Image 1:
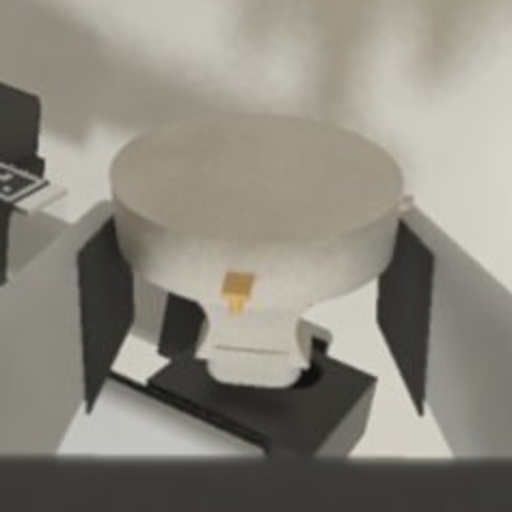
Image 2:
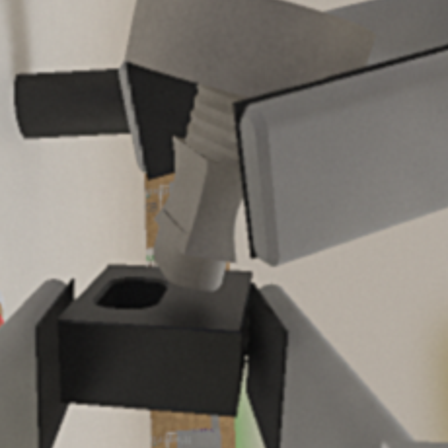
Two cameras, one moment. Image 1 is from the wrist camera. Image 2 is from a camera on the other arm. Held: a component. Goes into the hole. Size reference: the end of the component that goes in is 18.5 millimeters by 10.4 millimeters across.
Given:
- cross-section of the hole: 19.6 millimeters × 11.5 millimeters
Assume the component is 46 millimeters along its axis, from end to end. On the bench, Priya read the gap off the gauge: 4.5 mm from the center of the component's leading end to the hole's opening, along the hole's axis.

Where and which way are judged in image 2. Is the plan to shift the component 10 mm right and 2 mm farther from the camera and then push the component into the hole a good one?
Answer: No. That move goes the wrong way. Tilt the component's rear end 13° left, pivoting on its tip. Turn it 25° clockwise, as seen from its rear end. Shift the component 10 mm left and 2 mm farther from the camera. Then slide it straight in.
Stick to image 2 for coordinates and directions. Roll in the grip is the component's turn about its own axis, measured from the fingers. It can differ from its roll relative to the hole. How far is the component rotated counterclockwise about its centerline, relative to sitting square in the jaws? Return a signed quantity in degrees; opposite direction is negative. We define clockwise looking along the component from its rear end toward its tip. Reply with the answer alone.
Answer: -7
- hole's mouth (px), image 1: (276, 361)
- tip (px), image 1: (254, 365)
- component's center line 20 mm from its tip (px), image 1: (254, 292)
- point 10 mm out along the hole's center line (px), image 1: (282, 322)
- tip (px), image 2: (184, 272)
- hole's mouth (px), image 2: (132, 292)
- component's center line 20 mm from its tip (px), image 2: (212, 167)
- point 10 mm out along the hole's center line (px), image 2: (131, 241)
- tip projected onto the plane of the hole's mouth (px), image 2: (184, 295)
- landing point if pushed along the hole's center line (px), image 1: (251, 383)
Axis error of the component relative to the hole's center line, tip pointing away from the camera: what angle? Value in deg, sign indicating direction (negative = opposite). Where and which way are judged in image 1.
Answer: 13
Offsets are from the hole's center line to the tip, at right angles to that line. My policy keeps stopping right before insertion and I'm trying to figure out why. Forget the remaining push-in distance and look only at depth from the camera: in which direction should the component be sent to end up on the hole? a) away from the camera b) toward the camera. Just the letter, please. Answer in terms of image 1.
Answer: a
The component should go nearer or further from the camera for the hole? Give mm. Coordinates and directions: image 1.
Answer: Further, 9 mm.
